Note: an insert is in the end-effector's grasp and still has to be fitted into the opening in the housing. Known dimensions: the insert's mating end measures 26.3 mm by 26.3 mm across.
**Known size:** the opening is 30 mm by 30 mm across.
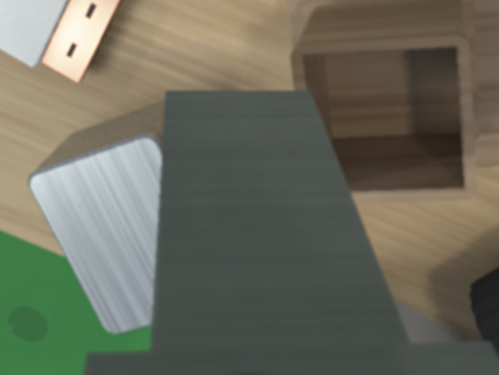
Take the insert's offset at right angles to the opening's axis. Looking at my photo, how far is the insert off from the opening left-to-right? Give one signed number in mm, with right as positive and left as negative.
-25.0 mm
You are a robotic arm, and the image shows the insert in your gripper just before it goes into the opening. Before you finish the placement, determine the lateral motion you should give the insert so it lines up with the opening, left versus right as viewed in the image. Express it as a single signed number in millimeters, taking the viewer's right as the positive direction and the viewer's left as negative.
+25.0 mm
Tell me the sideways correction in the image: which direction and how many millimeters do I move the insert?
Right, 25.0 mm
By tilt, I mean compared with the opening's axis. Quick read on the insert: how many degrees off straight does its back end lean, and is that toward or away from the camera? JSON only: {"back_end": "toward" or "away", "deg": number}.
{"back_end": "toward", "deg": 5.1}
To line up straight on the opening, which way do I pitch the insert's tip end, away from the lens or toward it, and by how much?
Toward the lens, 5.1°
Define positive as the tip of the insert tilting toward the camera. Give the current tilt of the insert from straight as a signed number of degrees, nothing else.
-5.1
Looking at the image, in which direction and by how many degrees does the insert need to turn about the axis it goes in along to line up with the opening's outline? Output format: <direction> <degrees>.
counterclockwise 9.0
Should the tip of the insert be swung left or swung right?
It should be swung right.
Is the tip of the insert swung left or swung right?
It's swung left.
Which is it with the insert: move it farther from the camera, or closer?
Move it closer to the camera, 8.4 mm.
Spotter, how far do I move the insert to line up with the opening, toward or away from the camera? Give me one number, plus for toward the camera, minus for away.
+8.4 mm
